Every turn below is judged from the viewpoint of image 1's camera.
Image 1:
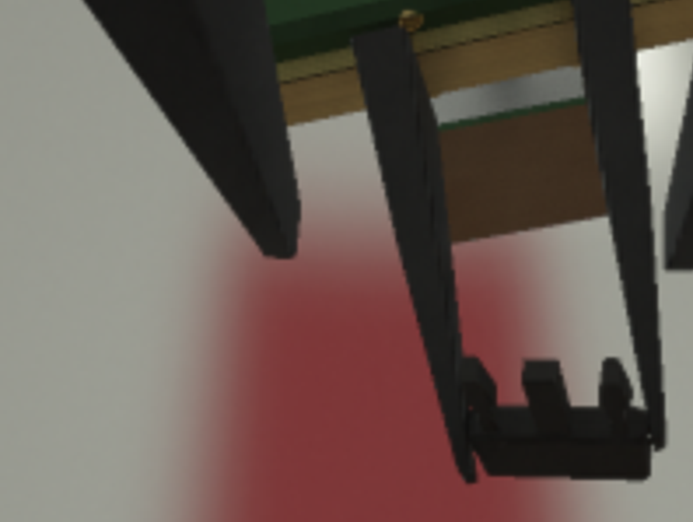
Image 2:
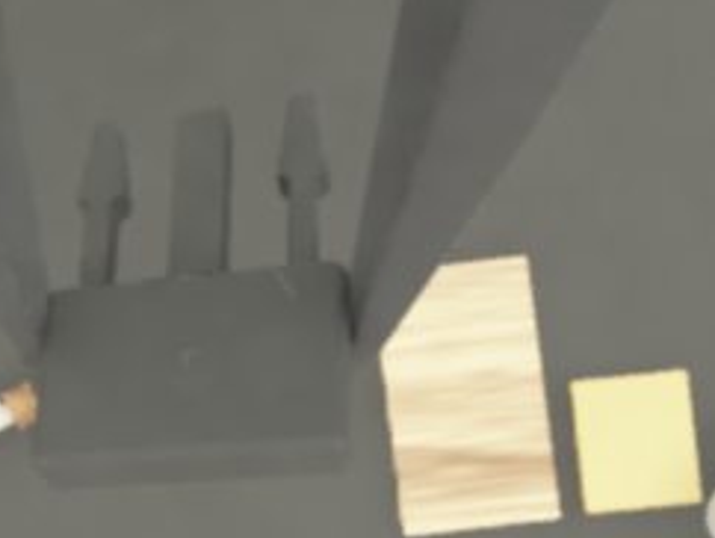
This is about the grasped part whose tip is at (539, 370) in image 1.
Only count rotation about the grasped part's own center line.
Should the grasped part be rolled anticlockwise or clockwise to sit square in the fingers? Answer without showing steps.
anticlockwise
